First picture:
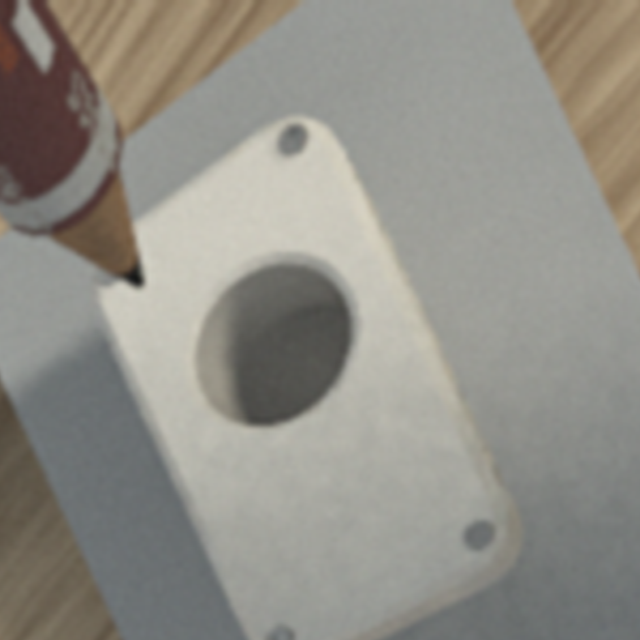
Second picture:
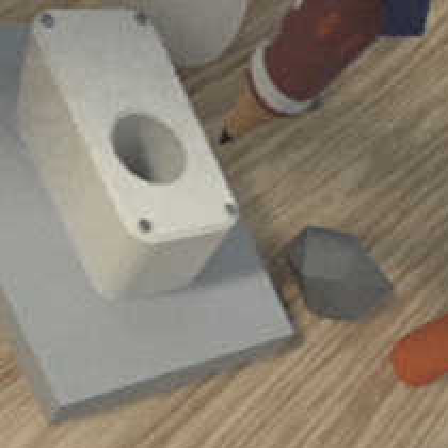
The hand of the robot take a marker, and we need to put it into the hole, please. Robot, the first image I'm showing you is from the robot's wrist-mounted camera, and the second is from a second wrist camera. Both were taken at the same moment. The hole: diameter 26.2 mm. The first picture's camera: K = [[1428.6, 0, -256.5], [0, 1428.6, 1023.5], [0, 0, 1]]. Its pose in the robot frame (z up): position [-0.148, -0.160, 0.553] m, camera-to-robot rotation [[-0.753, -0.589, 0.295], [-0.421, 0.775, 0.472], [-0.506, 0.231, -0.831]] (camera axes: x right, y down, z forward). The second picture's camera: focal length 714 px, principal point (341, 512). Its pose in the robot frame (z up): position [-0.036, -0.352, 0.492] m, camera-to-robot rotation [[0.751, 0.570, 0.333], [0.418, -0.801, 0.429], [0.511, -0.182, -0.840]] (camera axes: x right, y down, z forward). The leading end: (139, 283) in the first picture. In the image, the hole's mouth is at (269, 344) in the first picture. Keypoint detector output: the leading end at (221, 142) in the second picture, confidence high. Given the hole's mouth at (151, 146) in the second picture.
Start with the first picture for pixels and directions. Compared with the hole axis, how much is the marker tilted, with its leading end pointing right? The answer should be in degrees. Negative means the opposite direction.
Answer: 2
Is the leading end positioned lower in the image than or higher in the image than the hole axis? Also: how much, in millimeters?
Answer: 7.3 mm higher
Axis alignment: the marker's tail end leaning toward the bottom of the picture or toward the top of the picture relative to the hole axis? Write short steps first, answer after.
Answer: Leading end at (139, 283)
50 mm back along its center line: (30, 129)
If it were straight, that would be at (37, 209)
The difference has a component of 84.2 px toward the top of the picture
At about 8.35 px/mm, that's 84.2 / 8.35 = 10.1 mm
Its tail end leans asin(10.1 / 50) = 12° that way, so its leading end points toward the bottom of the picture
So: up
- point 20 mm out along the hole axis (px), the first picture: (244, 324)
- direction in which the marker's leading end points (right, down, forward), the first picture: [0.53, -0.03, 0.85]
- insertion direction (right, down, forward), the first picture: [0.51, -0.23, 0.83]
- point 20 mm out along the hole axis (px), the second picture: (169, 108)
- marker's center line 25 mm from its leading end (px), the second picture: (254, 107)
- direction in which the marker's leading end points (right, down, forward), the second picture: [-0.53, -0.02, 0.85]
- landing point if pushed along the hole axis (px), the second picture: (197, 181)
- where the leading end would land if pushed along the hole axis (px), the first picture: (175, 308)
